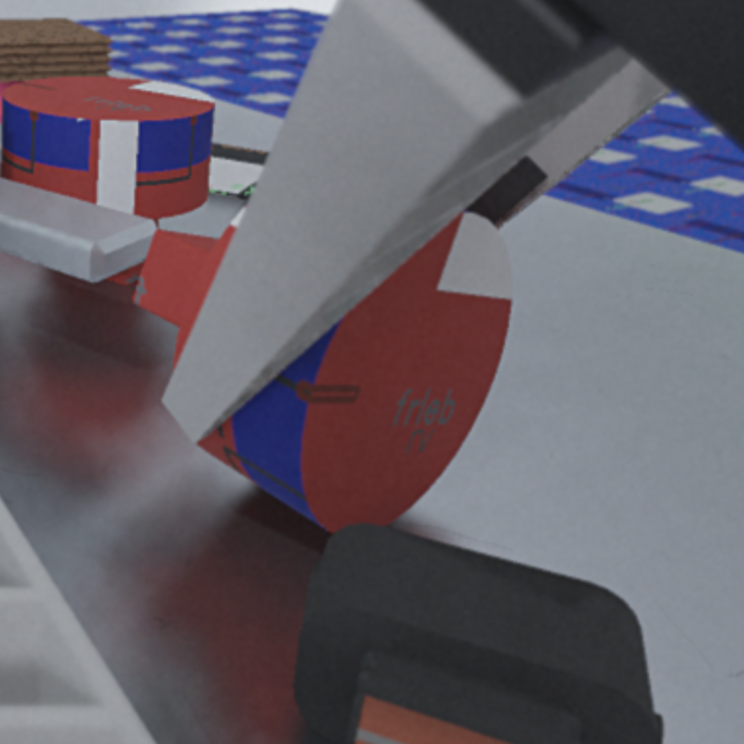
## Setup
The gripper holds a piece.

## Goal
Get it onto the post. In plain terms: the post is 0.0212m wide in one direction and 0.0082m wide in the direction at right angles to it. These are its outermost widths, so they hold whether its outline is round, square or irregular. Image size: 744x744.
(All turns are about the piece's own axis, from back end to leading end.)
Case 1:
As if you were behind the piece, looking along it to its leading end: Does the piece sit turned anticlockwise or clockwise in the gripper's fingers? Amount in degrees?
29° clockwise
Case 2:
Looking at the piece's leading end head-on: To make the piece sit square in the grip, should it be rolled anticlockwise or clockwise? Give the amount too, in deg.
29° clockwise
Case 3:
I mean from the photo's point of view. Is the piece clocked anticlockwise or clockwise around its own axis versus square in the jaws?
clockwise
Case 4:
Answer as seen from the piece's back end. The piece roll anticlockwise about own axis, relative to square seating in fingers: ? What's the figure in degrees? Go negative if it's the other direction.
-29
